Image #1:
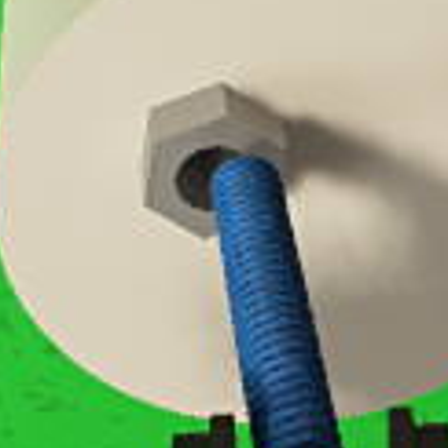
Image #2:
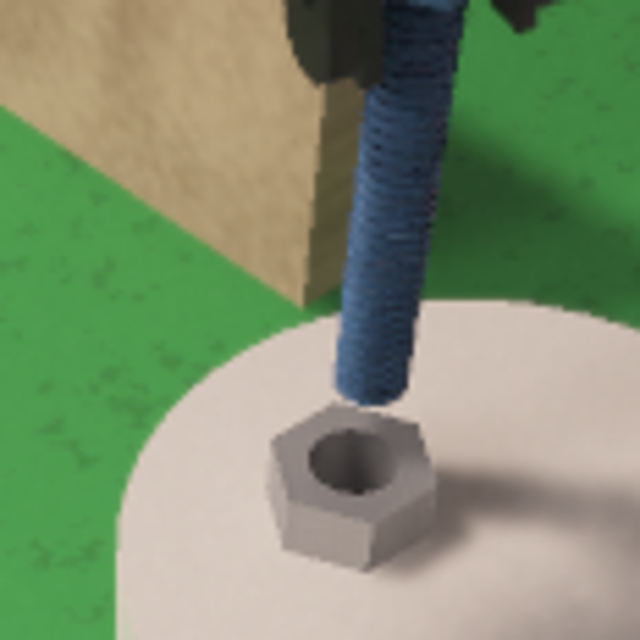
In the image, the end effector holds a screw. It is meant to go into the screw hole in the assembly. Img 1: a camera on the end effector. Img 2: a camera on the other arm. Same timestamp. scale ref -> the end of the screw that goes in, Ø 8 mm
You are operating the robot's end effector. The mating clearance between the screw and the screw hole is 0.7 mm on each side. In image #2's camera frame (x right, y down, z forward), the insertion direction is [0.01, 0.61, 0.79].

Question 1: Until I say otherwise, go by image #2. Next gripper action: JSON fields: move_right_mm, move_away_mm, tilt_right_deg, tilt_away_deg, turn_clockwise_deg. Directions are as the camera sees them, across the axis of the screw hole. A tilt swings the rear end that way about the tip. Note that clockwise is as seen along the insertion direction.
{"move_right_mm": -0.6, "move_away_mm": -4.9, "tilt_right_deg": 0, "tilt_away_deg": 0, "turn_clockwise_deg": 0}

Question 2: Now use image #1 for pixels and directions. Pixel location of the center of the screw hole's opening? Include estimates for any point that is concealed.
(215, 179)

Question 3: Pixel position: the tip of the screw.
(245, 182)

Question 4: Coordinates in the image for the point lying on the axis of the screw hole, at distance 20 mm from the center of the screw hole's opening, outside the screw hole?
(233, 291)

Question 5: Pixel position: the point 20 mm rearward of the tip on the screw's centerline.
(268, 300)

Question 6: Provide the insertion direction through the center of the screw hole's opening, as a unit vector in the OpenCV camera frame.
[-0.08, -0.57, 0.82]

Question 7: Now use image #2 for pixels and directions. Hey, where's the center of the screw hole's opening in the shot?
(353, 461)

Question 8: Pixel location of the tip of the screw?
(370, 383)

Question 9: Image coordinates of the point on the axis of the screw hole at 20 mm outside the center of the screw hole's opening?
(373, 310)

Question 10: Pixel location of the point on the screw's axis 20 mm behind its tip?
(391, 224)

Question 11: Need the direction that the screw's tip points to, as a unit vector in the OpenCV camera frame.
[0.01, 0.61, 0.79]

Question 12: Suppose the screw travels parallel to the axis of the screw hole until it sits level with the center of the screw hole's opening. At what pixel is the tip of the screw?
(364, 429)

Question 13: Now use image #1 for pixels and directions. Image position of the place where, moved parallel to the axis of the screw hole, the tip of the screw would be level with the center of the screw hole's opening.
(239, 149)

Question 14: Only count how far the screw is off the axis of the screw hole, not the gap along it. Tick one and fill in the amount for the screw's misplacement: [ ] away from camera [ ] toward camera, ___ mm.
Toward camera, 4 mm

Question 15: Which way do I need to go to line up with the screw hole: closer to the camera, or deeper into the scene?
Deeper into the scene.
